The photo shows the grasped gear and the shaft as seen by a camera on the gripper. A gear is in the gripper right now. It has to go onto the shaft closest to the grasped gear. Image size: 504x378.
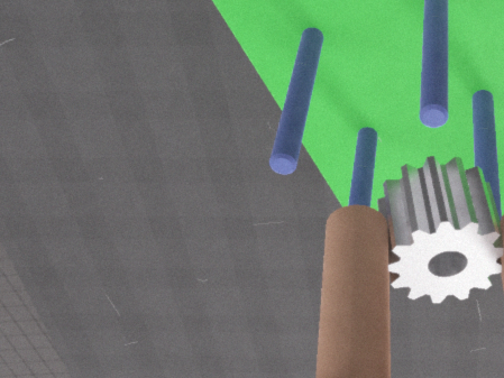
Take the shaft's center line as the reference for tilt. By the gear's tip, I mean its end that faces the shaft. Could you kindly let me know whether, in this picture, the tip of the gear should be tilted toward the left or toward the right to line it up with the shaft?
The tip should be tilted toward the right.
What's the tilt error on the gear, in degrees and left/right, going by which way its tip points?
9° left
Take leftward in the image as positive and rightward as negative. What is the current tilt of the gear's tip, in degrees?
9°
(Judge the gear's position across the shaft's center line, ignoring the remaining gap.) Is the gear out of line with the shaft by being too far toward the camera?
No
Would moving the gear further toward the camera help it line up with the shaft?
Yes
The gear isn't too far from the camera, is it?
Yes, it is.
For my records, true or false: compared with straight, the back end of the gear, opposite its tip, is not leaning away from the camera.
False
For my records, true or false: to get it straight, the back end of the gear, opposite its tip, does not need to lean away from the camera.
True
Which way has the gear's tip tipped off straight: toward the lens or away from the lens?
Toward the lens, by 3°.
